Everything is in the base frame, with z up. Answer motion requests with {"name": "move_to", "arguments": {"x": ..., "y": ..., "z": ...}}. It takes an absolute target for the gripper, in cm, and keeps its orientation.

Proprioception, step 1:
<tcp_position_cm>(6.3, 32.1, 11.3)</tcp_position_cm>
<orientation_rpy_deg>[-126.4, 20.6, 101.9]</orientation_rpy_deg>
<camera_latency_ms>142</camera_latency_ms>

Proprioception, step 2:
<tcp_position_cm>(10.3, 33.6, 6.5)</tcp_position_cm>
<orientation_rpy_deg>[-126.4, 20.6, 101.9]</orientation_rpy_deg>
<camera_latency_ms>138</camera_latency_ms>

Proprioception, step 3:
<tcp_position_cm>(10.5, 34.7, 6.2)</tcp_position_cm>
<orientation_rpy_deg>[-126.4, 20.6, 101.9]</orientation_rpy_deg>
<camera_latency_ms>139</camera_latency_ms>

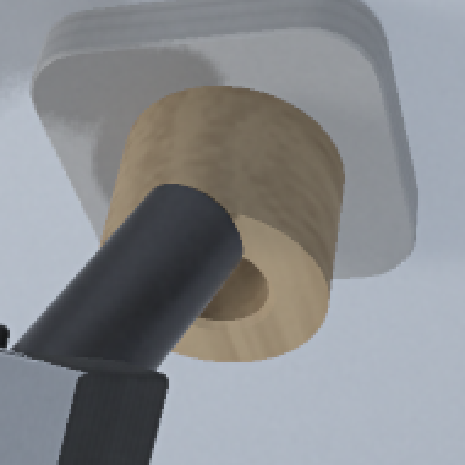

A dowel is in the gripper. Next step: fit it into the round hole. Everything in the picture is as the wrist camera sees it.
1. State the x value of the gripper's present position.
10.5
